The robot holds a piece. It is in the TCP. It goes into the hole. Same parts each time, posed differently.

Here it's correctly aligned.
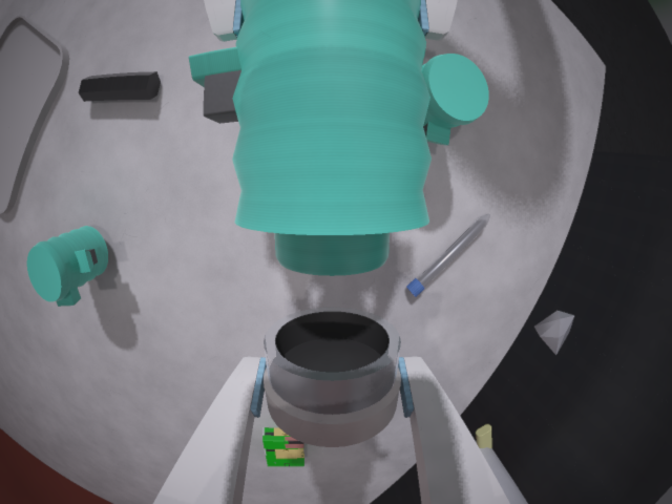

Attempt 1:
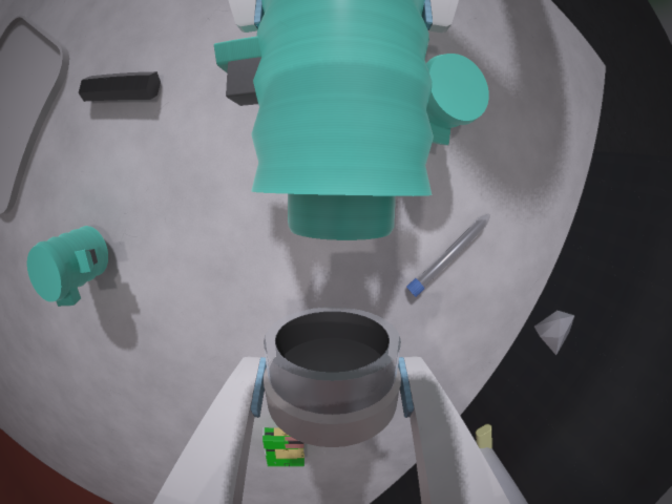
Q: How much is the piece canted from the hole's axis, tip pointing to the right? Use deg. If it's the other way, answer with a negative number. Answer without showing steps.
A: -1.0
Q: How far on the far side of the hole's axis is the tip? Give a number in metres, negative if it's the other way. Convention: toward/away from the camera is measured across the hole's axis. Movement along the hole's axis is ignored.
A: 0.0057
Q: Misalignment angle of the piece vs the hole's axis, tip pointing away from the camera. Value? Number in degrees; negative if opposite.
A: -0.2

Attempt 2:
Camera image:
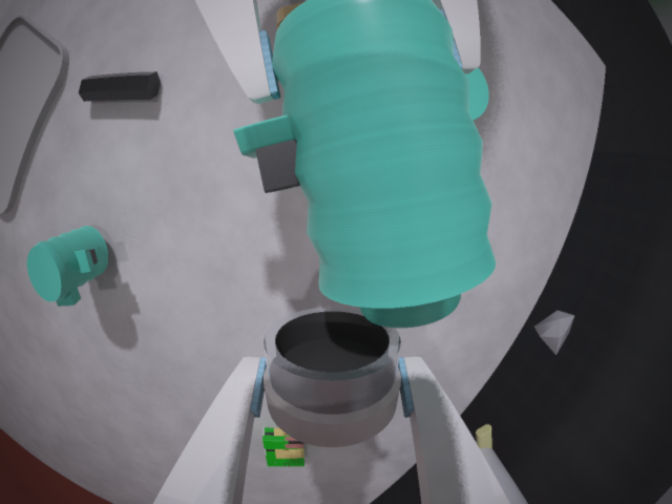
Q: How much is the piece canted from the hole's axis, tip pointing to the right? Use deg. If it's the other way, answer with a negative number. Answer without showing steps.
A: 11.3

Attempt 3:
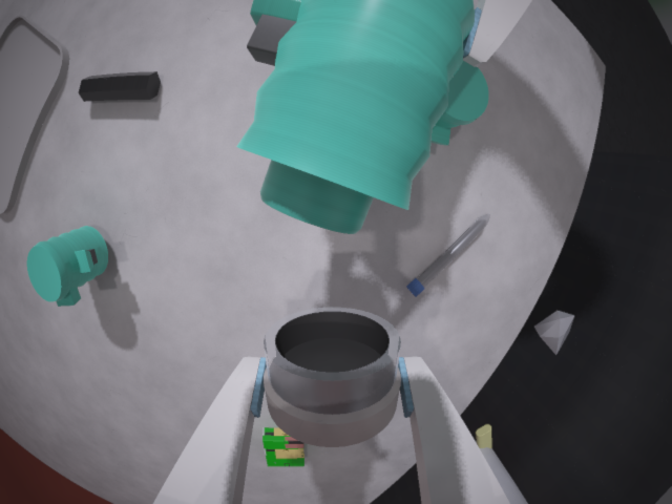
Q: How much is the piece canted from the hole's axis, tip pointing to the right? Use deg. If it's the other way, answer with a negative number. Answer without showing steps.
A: -20.8
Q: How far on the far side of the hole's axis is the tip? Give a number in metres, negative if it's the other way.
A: 0.0054
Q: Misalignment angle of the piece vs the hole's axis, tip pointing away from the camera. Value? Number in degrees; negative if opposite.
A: 1.9

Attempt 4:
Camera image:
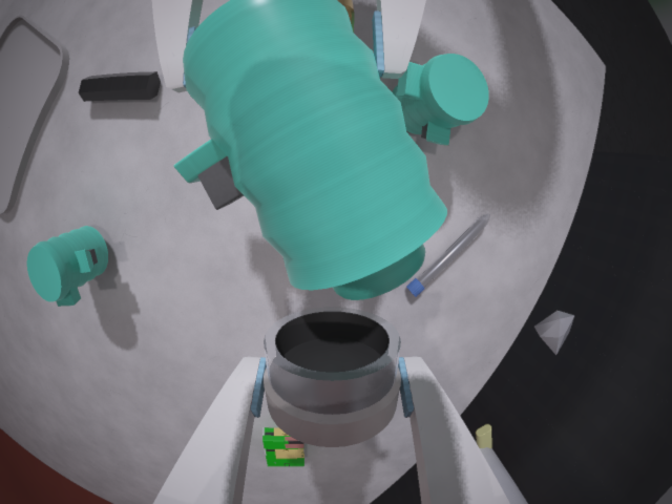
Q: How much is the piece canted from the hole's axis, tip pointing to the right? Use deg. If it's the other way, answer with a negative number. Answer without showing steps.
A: 26.0
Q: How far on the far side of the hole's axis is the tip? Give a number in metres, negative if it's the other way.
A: 0.0075
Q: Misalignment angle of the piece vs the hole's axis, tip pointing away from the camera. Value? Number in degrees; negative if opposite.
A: 6.1

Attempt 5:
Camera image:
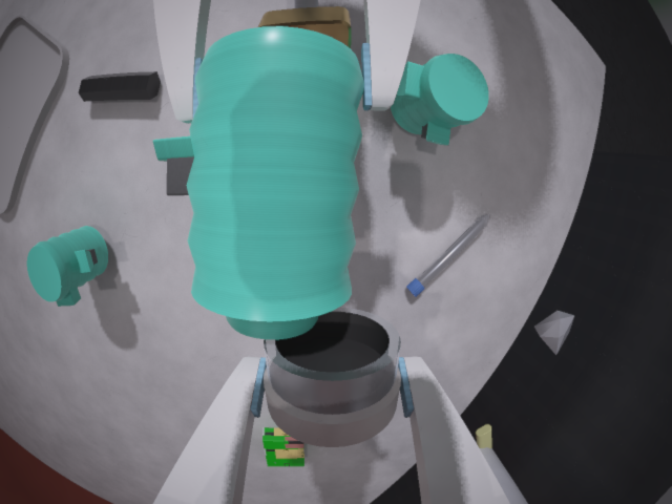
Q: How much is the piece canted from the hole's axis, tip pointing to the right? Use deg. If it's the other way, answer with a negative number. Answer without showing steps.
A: -3.5
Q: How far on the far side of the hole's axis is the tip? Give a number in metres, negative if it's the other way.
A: 0.0084
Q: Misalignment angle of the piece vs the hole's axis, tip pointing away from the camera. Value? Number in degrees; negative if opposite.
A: -1.3

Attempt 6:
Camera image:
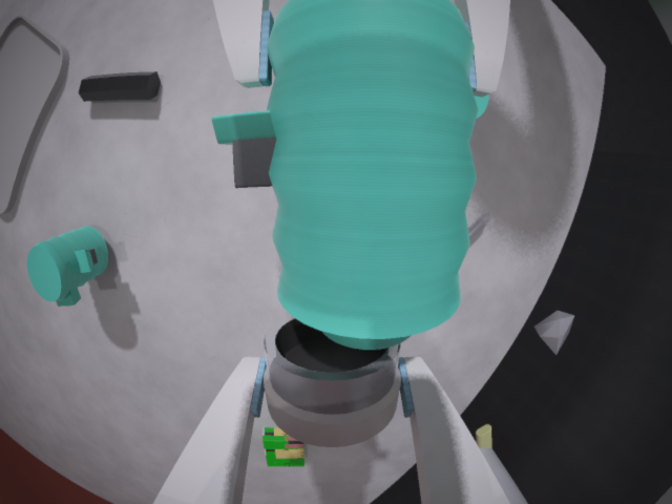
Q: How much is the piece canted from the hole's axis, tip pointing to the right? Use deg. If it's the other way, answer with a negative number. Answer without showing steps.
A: 0.1
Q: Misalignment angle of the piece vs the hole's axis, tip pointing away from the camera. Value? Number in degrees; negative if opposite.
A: 4.5

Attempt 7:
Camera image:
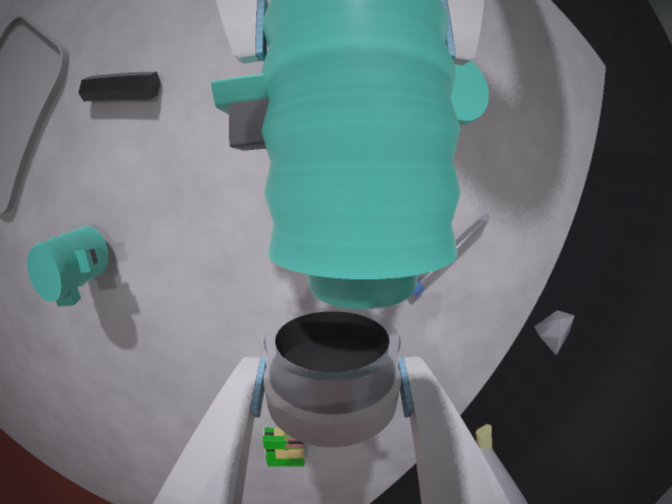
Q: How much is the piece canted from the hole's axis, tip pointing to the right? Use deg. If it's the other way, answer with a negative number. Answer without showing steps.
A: 1.3
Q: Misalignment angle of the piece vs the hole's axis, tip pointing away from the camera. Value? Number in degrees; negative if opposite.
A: 0.1
